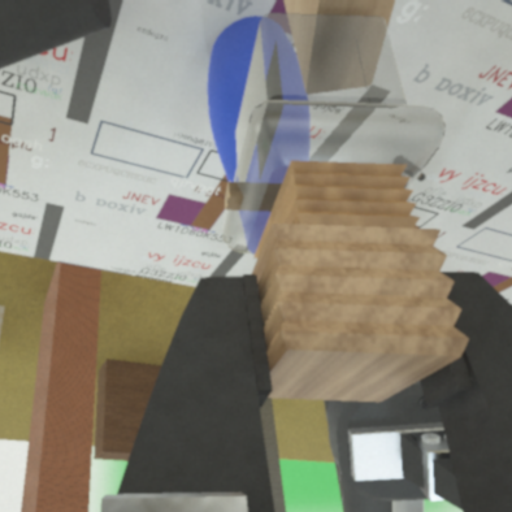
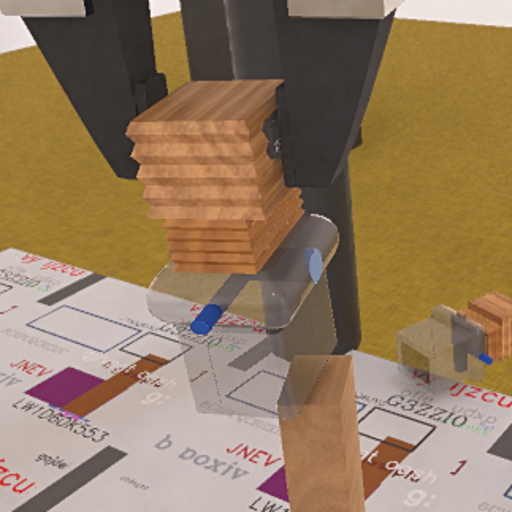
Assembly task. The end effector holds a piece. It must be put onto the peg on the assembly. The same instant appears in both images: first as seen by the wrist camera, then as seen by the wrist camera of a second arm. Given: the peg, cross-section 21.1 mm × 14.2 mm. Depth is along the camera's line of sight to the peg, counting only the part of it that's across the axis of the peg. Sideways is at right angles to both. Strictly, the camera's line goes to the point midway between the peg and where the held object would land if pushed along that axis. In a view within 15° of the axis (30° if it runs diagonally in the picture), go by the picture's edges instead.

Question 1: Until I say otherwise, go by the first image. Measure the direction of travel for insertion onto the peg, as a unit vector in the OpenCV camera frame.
[-0.01, -0.88, 0.47]
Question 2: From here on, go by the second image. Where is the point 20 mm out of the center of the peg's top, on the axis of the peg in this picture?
(308, 302)
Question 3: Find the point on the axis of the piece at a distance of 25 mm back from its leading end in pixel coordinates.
(250, 278)
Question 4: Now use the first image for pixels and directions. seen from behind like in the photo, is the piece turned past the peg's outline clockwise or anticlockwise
clockwise
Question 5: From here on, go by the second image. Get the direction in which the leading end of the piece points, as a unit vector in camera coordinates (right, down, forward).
[0.09, 0.89, 0.45]
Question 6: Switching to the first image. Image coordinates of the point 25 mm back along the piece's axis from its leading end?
(313, 177)
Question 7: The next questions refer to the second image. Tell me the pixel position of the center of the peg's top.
(316, 378)
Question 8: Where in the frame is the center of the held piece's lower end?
(270, 375)
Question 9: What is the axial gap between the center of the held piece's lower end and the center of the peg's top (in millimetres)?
3.9
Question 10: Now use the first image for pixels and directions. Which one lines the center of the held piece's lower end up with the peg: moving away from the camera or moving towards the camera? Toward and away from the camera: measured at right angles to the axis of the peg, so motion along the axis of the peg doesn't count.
Towards
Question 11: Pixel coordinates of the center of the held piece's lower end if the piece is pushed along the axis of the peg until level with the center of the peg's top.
(298, 72)
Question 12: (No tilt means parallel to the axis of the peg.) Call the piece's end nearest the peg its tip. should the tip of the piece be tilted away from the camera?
yes
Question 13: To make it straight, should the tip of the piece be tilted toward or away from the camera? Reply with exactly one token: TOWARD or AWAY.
AWAY
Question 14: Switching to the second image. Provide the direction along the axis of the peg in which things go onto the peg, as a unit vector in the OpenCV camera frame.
[0.04, 0.91, 0.40]
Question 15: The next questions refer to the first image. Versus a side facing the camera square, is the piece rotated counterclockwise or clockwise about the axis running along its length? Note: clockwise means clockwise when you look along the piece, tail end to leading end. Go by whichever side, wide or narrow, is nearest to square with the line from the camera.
Clockwise
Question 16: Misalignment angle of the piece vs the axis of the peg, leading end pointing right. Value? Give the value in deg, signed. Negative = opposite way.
4
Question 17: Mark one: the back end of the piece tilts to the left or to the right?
left
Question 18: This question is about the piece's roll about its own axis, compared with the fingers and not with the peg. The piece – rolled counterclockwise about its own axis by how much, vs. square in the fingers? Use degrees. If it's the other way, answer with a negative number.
-1
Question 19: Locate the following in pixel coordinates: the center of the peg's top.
(347, 45)
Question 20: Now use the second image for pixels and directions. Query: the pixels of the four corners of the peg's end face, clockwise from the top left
(294, 355), (352, 354), (340, 405), (276, 405)
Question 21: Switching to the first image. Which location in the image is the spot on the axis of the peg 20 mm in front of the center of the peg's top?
(369, 112)
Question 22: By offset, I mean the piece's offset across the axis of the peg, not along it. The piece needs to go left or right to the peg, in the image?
Right
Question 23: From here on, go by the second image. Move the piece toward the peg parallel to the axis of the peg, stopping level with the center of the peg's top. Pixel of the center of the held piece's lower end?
(272, 390)
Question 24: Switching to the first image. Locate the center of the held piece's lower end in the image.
(301, 84)
